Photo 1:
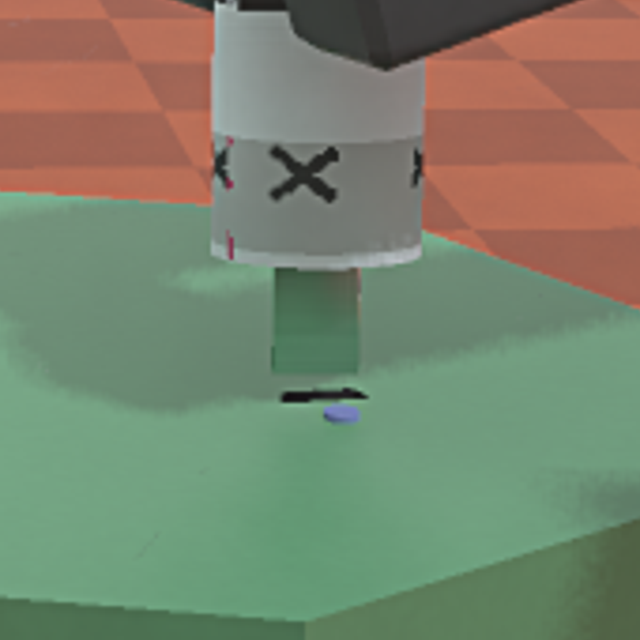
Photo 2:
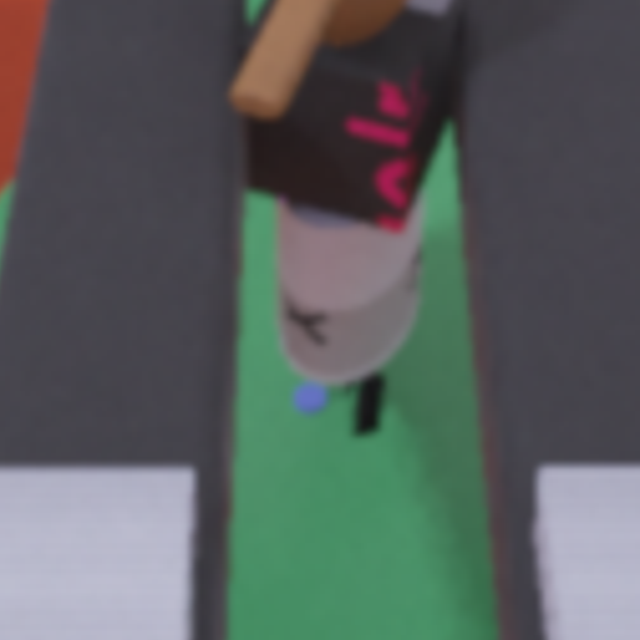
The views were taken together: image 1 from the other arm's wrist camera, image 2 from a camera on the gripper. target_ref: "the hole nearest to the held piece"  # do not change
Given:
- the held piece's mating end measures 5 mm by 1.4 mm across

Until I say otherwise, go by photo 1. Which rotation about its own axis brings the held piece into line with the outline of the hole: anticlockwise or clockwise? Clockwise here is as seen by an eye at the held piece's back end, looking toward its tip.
anticlockwise
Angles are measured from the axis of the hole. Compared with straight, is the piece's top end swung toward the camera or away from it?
The top end is swung away from the camera.
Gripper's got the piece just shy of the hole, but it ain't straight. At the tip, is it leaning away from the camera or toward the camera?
Toward
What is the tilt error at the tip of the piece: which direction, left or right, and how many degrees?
Right, 2°
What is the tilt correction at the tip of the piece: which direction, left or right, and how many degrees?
Left, 2°
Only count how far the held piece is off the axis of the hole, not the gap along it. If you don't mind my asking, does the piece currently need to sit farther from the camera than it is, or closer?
farther
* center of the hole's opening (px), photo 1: [321, 395]
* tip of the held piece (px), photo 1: [314, 371]
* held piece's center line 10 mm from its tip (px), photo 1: [317, 197]
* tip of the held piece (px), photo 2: [348, 371]
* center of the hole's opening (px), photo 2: [369, 402]
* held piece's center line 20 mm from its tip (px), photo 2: [351, 163]
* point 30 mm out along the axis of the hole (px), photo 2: [332, 78]
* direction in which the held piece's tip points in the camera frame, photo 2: [0.00, 0.70, 0.72]
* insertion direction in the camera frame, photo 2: [0.08, 0.70, 0.71]
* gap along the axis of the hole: 1.9 mm
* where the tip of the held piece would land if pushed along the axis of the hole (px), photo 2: [350, 389]
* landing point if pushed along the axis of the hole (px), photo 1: [313, 404]
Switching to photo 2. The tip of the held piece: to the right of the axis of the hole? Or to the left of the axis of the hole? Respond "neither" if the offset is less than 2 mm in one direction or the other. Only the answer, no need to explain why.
neither
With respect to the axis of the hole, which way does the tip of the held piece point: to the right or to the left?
left
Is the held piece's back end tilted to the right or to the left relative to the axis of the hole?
right
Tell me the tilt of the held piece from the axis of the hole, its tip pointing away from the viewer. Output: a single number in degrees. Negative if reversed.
1
